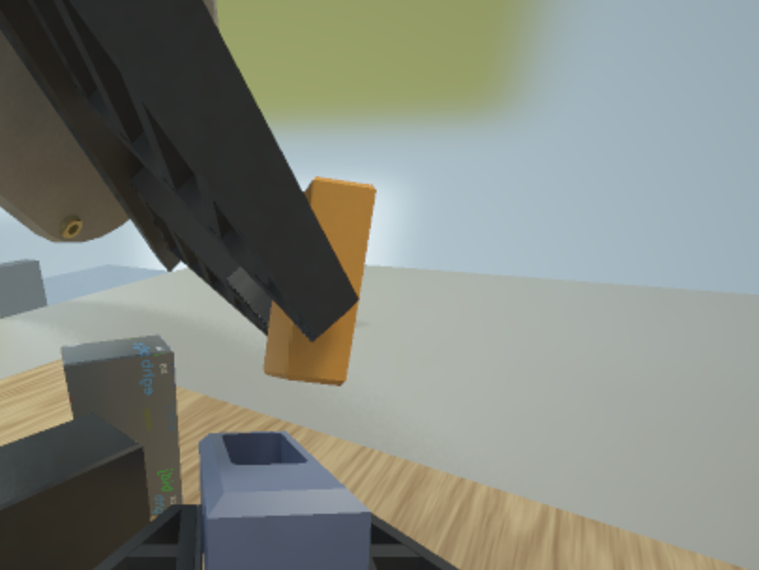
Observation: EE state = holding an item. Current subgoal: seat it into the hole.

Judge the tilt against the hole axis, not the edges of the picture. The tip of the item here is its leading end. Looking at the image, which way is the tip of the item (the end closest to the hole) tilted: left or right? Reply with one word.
left
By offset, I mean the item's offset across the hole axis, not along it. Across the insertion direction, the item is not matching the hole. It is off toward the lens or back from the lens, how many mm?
Toward the lens, 2 mm.
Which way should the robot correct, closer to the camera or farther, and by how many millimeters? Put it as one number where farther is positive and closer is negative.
+2 mm
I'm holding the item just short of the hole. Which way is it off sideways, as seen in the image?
Right.
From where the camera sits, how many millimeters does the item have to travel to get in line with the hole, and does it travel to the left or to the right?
6 mm, to the left
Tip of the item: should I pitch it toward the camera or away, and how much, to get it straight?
Away, 4°
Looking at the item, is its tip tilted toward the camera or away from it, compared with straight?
toward
